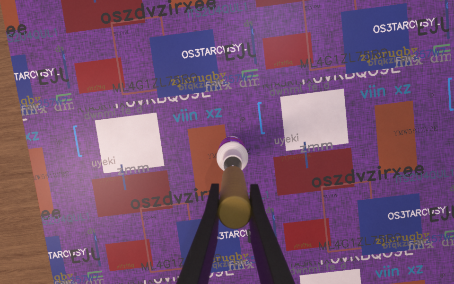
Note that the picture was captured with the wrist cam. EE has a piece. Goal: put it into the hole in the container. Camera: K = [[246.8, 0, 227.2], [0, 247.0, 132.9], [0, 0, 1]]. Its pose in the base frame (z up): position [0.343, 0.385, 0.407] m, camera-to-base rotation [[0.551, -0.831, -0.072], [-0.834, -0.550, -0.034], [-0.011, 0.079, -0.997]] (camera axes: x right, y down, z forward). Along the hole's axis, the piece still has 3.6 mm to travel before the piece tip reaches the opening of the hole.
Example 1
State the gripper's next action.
It's lined up and straight, so guide it straight in.

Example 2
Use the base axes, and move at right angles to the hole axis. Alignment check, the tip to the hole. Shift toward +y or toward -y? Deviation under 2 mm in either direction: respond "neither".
neither

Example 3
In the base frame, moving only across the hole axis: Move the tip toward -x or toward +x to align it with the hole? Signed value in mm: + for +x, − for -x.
0

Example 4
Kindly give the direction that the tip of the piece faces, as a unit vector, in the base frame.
[0.01, 0.00, -1.00]

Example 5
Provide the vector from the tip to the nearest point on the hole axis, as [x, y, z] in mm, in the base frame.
[0.1, 0.0, 0.0]

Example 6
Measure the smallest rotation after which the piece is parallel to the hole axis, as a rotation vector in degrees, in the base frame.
[0, 0, 0]

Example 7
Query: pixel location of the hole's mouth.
(232,165)

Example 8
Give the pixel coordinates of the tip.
(232,166)

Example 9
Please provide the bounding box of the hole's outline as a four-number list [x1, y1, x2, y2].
[223, 156, 241, 174]

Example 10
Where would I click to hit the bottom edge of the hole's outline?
(232,174)

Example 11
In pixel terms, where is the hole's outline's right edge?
(241,165)

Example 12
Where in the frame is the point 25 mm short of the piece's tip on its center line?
(233,172)

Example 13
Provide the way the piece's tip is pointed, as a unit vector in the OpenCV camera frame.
[0.01, -0.09, 1.00]

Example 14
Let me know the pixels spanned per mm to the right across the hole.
1.0

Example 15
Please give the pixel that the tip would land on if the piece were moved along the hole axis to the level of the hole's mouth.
(232,165)
